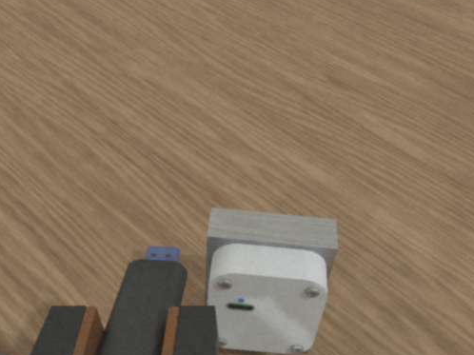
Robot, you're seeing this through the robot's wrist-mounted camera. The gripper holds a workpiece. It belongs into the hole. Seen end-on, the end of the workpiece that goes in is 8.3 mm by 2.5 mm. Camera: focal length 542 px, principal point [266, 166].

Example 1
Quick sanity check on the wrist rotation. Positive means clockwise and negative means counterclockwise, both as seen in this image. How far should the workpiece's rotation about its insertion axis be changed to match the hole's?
6°
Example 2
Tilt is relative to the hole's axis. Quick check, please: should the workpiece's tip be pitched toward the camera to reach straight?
Yes
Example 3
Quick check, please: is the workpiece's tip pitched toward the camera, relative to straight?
No
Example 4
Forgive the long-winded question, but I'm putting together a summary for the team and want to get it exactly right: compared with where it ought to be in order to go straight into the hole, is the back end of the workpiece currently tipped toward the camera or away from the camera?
Toward
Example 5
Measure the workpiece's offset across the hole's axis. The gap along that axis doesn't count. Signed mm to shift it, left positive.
-24 mm
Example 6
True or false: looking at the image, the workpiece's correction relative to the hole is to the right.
True
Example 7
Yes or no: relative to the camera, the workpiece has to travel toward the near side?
No
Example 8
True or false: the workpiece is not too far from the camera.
True
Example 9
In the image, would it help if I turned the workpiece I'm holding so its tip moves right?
No
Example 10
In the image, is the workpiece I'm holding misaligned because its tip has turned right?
Yes
